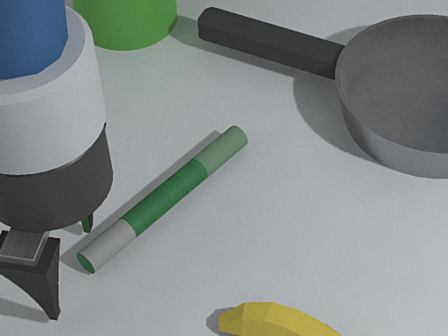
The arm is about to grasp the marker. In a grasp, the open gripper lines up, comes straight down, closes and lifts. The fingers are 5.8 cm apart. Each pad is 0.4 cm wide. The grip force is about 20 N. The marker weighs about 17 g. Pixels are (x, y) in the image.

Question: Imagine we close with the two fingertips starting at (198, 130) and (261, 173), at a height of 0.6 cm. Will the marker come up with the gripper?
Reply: Yes.
